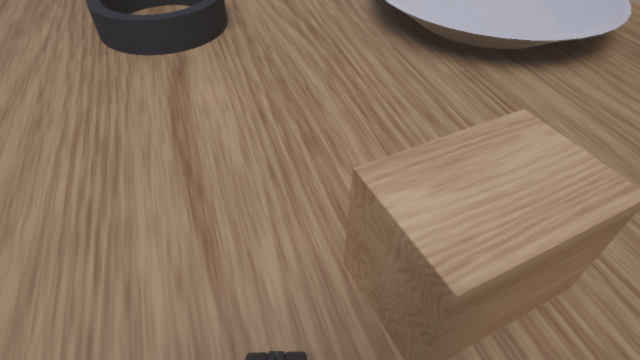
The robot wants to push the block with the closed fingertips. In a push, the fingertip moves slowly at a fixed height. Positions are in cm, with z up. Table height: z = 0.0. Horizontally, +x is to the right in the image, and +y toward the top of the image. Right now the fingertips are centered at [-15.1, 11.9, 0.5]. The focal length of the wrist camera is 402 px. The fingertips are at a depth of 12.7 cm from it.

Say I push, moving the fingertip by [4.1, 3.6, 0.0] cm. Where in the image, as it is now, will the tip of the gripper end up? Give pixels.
[393, 263]

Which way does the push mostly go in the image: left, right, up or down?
right

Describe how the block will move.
It slides, and turns clockwise by about 15° (seen from above).
